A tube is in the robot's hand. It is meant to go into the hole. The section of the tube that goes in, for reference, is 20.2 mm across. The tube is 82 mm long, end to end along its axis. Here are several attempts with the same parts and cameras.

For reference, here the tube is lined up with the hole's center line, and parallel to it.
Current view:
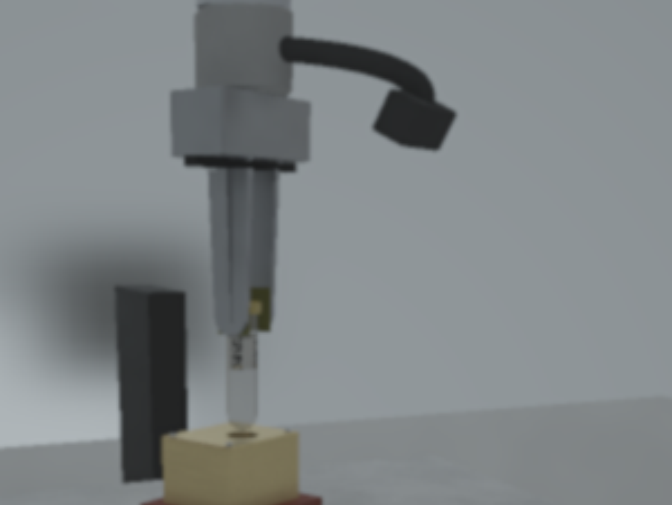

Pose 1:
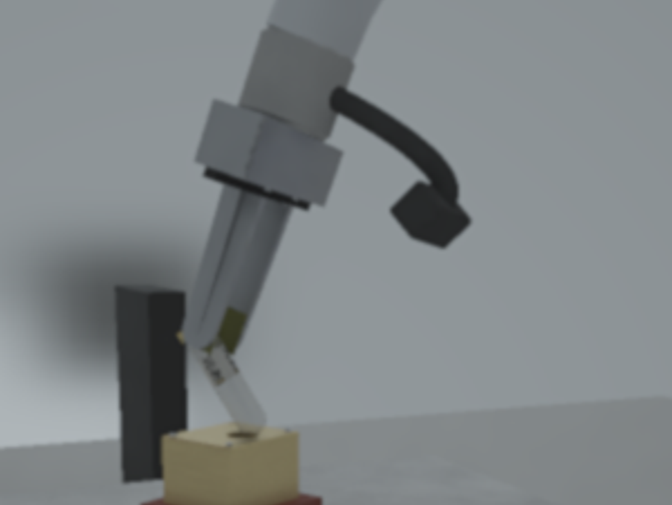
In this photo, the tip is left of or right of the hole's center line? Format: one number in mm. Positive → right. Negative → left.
10.8
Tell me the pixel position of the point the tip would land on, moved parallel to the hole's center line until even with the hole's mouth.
(258, 435)
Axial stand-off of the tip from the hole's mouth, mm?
1.8 mm

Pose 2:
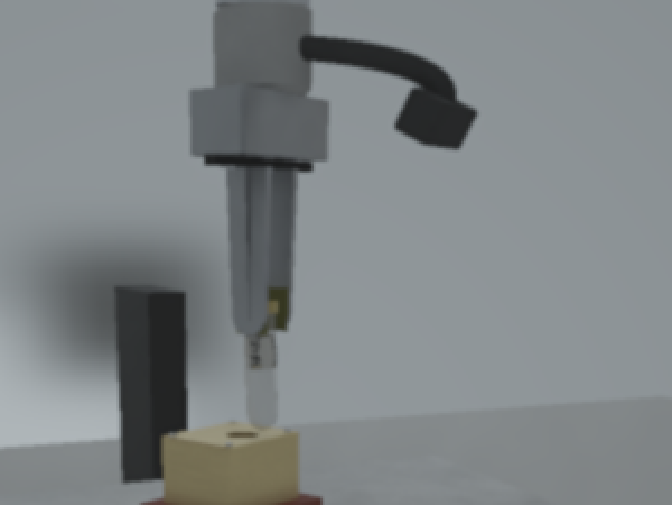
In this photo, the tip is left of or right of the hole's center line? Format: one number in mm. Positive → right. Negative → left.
13.4
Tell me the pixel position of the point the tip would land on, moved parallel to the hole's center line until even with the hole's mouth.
(262, 435)
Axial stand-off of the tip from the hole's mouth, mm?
4.0 mm

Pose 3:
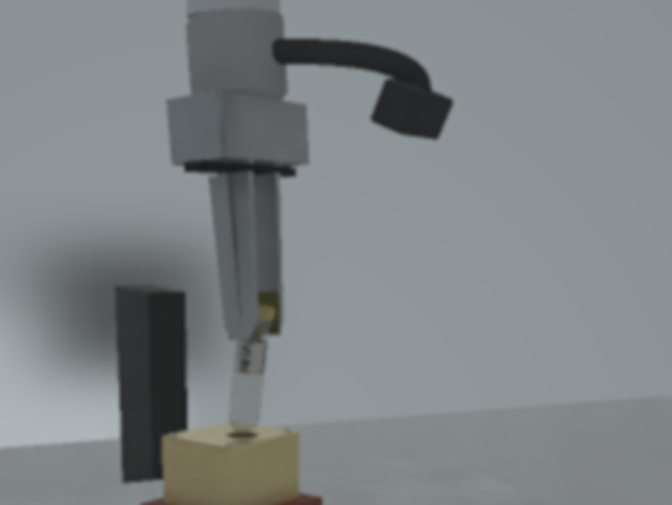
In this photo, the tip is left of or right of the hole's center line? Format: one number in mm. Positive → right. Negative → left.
0.1
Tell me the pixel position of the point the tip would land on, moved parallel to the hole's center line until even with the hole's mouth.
(242, 434)
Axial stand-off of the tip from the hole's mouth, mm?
1.9 mm

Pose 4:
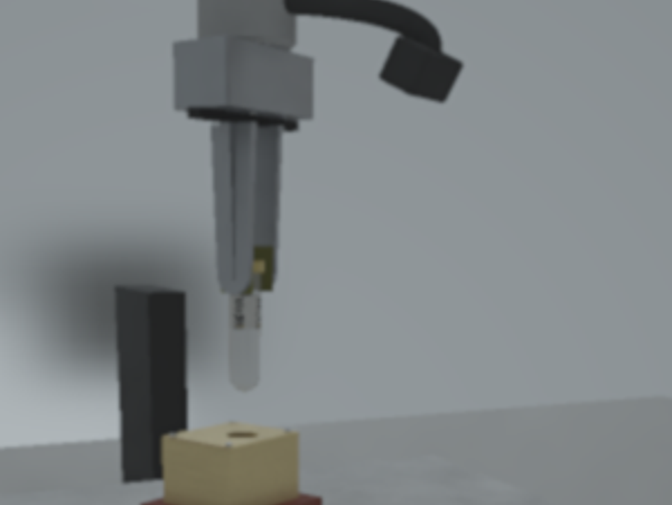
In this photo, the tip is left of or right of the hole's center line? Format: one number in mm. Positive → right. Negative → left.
1.5
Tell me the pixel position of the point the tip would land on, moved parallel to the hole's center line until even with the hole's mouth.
(244, 435)
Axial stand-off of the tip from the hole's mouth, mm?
29.1 mm

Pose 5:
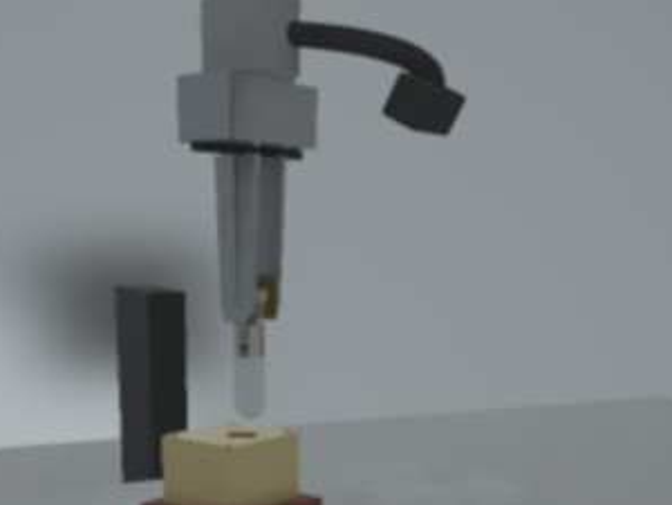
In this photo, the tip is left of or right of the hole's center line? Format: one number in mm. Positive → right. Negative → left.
5.2
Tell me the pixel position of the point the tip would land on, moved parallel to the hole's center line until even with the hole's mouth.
(250, 435)
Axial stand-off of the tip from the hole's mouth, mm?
11.3 mm
